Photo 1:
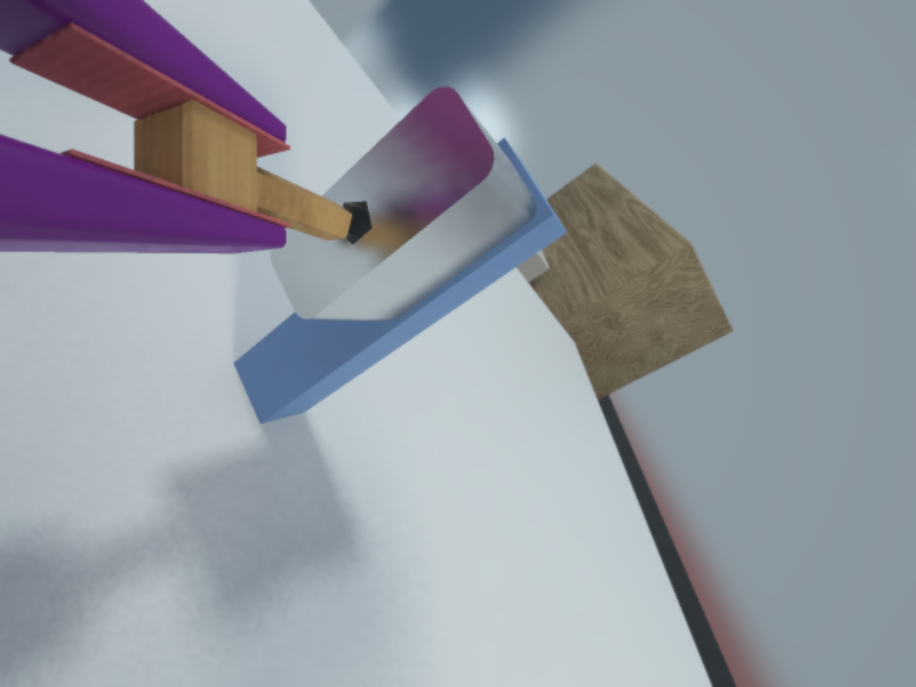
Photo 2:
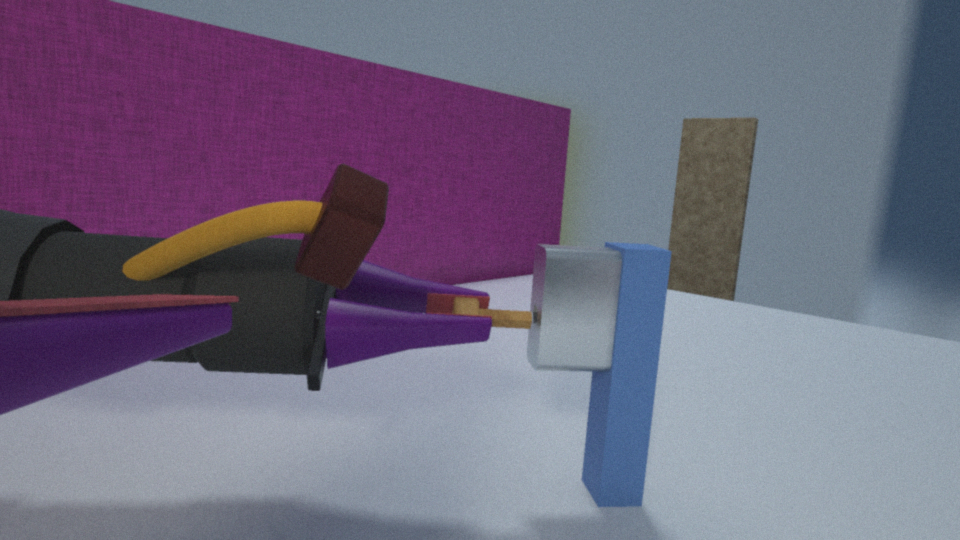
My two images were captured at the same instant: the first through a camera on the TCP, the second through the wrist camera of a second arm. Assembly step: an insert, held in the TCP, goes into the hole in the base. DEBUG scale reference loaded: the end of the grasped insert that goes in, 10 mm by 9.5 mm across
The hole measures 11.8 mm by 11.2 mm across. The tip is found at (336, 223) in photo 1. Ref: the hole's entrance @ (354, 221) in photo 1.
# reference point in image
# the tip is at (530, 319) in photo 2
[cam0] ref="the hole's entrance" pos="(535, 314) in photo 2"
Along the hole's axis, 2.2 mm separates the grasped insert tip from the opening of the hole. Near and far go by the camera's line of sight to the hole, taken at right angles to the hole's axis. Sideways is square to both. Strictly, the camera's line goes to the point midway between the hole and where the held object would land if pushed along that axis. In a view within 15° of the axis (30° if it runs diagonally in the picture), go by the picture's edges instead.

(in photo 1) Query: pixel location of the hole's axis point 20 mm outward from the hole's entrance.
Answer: (296, 199)
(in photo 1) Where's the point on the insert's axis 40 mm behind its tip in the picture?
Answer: (180, 161)
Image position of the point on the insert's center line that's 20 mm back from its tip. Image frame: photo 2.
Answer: (495, 317)
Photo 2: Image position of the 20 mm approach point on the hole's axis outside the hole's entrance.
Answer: (500, 313)
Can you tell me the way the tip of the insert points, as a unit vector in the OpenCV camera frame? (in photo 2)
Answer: [0.99, 0.06, 0.12]
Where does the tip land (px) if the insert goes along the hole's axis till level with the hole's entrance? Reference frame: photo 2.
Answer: (534, 319)
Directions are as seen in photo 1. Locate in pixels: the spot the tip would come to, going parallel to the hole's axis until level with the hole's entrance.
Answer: (342, 225)
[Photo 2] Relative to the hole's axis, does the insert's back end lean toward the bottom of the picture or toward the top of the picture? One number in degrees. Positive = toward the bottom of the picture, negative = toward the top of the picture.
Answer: -1
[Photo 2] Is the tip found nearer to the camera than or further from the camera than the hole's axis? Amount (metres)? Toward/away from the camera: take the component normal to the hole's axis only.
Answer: further, 0.002 m
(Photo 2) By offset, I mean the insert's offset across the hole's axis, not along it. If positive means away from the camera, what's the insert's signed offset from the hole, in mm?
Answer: +2 mm
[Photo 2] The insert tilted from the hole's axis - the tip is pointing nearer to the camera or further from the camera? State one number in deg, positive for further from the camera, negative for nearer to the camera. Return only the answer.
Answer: -2
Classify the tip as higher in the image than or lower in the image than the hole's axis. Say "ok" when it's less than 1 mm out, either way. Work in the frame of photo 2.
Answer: lower
